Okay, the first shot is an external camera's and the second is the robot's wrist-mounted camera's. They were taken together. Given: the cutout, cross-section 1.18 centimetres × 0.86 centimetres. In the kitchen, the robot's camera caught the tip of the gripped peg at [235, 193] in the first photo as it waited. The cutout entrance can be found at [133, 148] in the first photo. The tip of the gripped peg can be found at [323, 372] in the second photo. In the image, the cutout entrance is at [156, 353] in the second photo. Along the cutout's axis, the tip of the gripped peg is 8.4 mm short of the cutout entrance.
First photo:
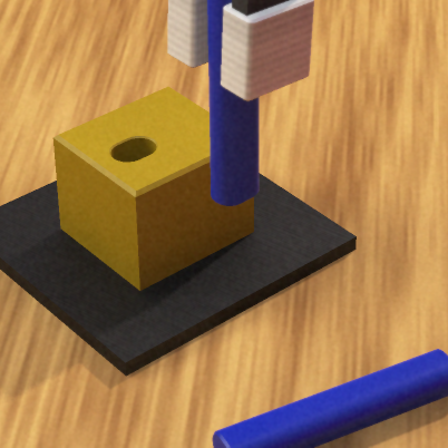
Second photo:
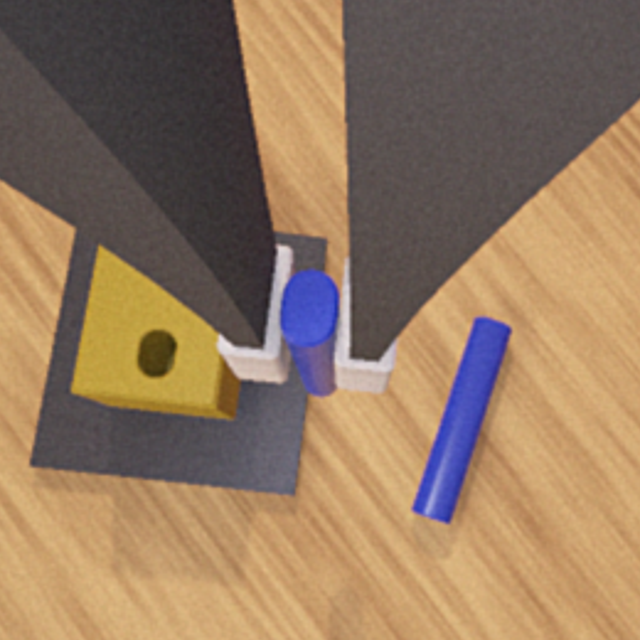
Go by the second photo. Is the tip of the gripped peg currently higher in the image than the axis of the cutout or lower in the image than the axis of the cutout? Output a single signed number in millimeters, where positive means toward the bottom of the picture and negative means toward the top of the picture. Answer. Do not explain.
5.4

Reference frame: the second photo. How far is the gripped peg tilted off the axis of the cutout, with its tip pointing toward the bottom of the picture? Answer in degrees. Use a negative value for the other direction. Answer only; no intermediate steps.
0
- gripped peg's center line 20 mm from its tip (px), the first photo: [234, 119]
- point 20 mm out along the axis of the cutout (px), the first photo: [130, 78]
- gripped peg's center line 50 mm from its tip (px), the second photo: [312, 320]
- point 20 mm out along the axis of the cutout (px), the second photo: [131, 335]
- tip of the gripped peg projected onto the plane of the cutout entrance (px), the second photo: [324, 377]
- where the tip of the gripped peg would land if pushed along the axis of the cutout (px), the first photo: [235, 223]

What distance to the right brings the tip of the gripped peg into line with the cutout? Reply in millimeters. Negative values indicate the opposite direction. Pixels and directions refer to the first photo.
-23.4

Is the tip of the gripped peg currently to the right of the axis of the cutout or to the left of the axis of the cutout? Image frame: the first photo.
right

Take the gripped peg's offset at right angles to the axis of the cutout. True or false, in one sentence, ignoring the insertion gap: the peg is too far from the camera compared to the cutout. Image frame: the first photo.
False, it is not too far from the camera.

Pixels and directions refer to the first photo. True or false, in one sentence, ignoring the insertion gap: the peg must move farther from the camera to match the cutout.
True, it must move farther from the camera.
